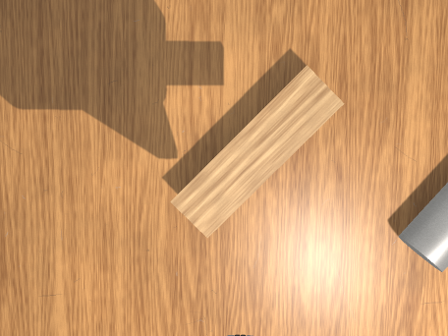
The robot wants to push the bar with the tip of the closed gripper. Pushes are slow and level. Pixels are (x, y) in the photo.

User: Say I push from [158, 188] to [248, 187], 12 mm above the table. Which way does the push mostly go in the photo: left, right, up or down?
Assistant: right

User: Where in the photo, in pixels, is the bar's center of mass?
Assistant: [255, 152]

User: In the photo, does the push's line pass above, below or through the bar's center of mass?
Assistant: Below it

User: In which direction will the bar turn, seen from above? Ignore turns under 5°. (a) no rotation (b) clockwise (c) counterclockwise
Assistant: c
